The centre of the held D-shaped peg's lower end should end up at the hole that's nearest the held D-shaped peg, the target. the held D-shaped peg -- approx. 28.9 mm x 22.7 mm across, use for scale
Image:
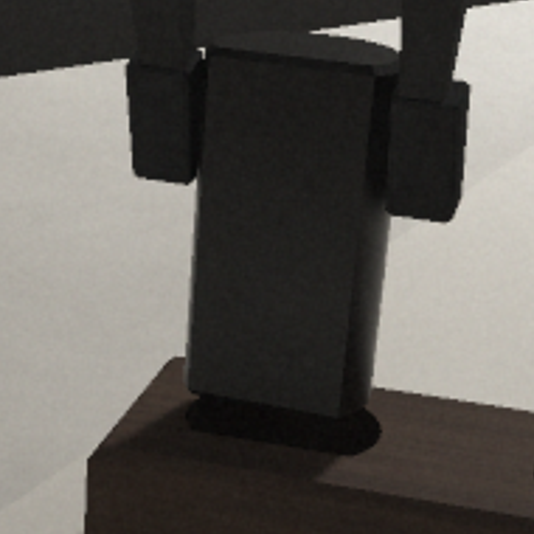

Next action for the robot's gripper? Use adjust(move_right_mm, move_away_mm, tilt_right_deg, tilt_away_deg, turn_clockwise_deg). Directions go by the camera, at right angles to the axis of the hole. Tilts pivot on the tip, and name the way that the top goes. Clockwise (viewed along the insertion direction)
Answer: adjust(1.5, -1.2, 0, 0, -4)
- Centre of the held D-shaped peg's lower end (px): (276, 391)
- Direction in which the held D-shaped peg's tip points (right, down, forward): [-0.05, 0.92, 0.39]
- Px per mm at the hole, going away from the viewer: 2.5
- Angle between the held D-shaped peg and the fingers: 18°
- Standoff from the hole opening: 4.3 mm
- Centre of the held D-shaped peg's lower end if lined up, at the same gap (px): (285, 395)
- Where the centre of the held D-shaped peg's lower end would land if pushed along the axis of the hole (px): (274, 417)
